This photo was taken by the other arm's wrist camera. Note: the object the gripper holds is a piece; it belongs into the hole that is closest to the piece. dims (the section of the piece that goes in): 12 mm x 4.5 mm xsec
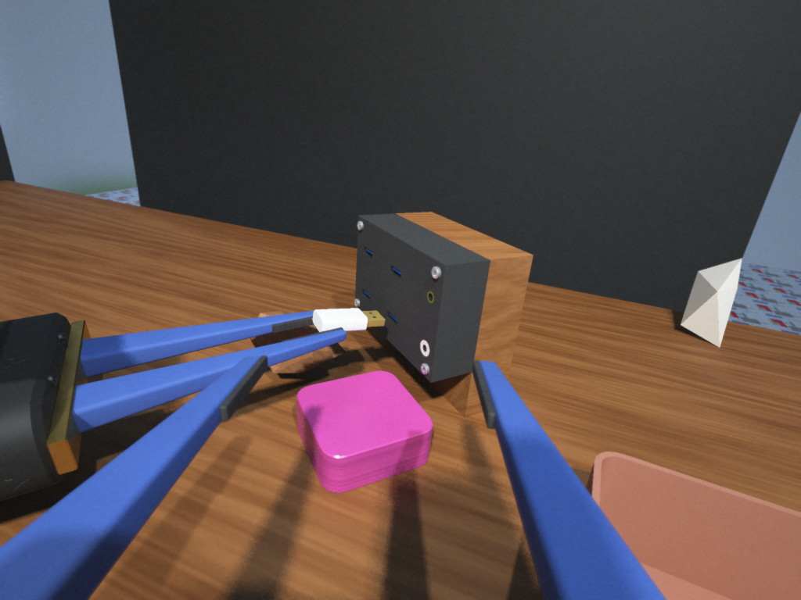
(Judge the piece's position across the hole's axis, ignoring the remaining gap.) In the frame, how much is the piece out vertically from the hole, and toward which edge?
1.5 mm, toward the top edge

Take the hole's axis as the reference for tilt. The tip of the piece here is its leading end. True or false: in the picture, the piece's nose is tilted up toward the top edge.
False
